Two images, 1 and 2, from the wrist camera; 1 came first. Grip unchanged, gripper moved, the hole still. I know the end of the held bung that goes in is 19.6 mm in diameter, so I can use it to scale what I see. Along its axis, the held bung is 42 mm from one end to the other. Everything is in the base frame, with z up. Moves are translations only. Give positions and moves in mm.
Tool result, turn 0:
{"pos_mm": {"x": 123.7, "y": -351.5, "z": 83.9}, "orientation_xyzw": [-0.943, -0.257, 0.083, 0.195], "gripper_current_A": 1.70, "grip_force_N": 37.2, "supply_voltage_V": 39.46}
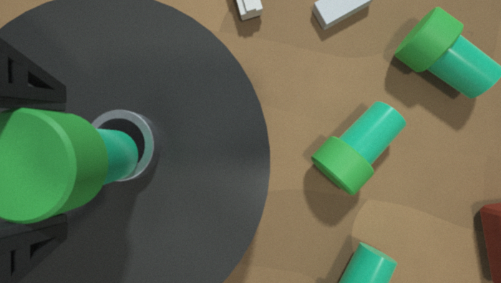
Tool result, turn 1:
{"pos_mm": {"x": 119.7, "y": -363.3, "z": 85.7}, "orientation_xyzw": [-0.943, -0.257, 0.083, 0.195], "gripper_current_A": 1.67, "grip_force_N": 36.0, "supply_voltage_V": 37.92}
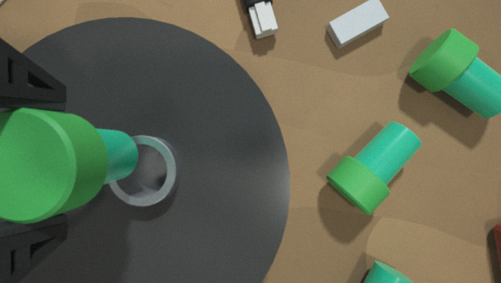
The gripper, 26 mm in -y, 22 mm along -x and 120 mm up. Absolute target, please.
{"x": 97.7, "y": -389.3, "z": 205.7}
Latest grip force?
36.0 N
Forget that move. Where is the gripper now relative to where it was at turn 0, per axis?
{"x": -4.0, "y": -11.8, "z": 1.8}
